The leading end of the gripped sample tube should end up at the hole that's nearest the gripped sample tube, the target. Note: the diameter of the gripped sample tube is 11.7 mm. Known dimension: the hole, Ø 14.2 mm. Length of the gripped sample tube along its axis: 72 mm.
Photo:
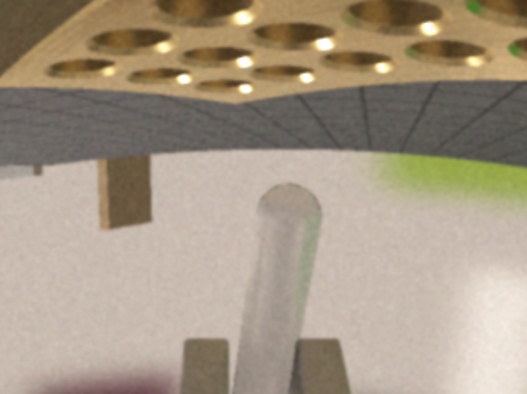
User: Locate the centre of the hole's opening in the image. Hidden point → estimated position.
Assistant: (294, 37)
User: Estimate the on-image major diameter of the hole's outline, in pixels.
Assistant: 82 px
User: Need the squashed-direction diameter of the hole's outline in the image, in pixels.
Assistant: 24 px
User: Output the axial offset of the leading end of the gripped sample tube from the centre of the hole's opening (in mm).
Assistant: 26.8 mm
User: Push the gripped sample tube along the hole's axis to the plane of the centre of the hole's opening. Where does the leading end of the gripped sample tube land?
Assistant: (292, 38)
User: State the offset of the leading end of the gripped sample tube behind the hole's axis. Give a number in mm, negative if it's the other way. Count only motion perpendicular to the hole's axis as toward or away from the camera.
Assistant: +0.2
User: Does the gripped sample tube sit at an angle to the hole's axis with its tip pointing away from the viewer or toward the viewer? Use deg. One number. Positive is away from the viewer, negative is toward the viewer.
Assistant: -10
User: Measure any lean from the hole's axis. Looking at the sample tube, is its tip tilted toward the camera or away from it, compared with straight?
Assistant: toward
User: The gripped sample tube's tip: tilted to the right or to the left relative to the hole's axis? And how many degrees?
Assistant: right, 8°
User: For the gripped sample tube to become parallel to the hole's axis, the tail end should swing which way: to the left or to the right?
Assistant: right
